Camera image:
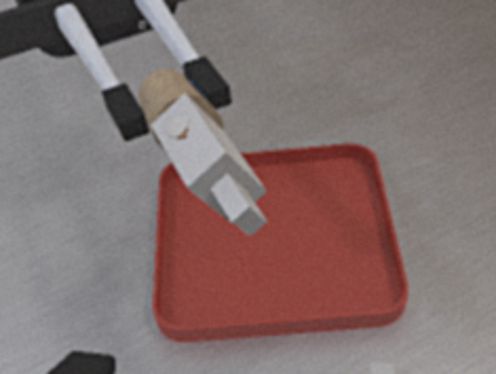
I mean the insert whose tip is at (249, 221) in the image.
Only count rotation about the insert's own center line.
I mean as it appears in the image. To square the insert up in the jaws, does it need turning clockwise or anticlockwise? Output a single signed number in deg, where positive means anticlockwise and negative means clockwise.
-29
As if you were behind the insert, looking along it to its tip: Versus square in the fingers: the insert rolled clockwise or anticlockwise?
clockwise
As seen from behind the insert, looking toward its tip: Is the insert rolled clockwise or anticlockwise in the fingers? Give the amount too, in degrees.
clockwise, 29 degrees
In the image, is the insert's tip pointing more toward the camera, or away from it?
toward
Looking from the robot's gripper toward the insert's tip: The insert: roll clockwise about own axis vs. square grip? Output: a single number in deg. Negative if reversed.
29
